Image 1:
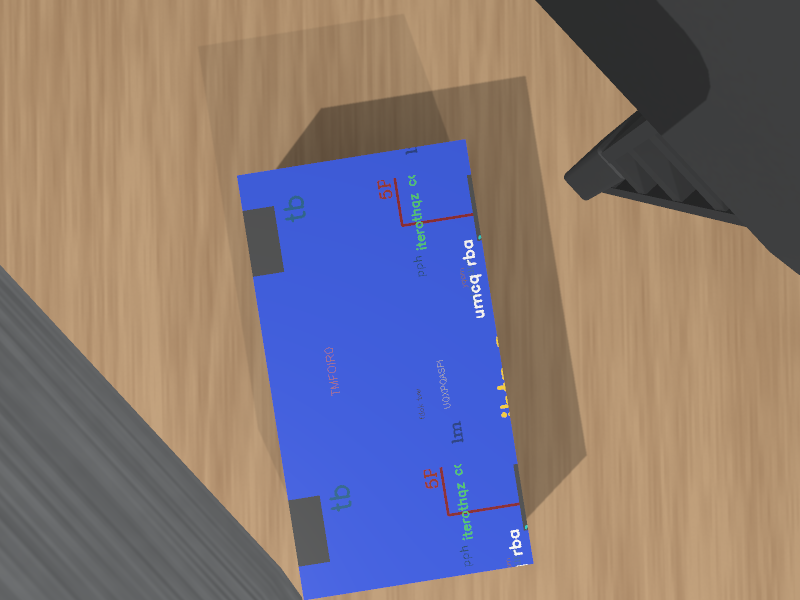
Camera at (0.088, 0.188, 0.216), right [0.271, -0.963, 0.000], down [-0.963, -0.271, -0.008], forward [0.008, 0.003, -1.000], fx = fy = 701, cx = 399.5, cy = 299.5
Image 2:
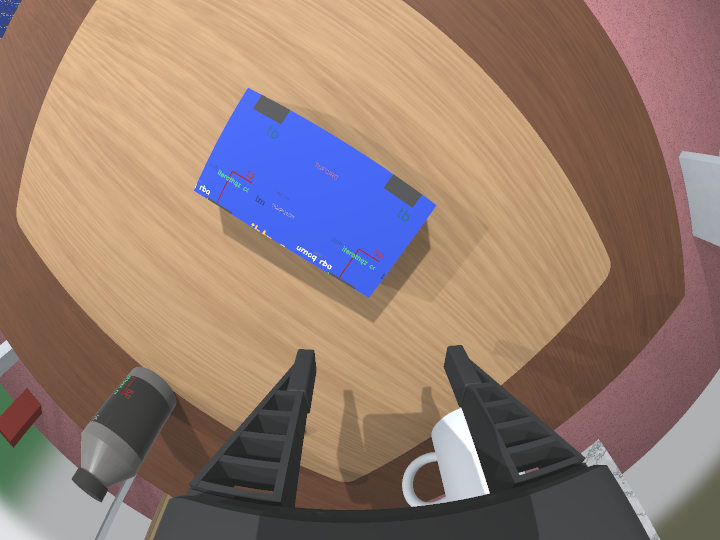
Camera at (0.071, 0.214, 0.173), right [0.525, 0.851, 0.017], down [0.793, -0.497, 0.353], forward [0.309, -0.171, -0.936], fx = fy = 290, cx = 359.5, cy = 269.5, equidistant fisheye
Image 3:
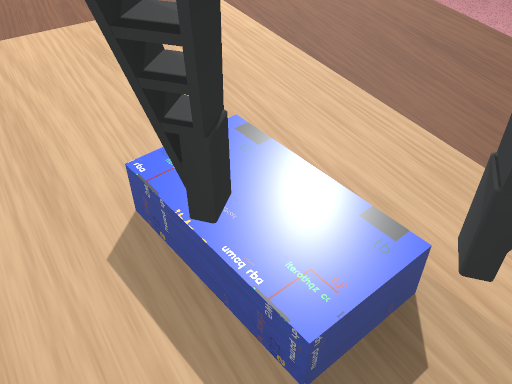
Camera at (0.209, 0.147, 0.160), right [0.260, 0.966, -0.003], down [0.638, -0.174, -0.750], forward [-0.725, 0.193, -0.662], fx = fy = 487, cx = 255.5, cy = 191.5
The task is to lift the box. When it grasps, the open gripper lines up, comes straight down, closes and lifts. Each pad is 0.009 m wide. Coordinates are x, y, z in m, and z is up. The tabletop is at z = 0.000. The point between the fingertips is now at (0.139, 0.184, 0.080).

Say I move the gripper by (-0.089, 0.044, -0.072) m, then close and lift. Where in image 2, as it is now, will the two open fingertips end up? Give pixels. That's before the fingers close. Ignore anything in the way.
(309, 122) and (404, 122)

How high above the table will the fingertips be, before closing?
0.009 m

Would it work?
No.

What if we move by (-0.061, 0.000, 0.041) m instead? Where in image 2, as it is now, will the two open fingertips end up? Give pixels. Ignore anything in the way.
(149, 281) and (380, 280)

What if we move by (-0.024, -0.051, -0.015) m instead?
(211, 345) and (314, 350)

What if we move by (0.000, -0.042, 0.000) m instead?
(244, 393) and (358, 398)

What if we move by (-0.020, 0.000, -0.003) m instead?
(286, 320) and (423, 319)
